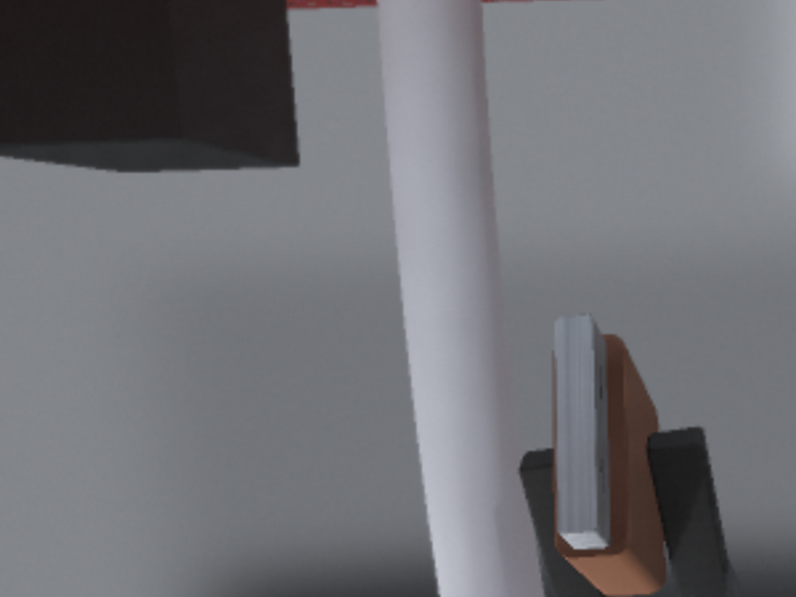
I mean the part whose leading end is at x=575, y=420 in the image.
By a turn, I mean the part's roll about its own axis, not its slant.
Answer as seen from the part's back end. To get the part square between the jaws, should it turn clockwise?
Yes

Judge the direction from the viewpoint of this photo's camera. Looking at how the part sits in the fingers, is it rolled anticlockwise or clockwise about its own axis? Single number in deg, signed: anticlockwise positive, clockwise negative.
-3

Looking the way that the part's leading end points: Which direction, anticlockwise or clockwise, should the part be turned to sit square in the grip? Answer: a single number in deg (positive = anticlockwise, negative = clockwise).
-3

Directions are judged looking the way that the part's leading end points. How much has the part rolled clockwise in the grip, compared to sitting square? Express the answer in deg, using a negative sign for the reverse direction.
-3

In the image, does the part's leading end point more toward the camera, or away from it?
Toward
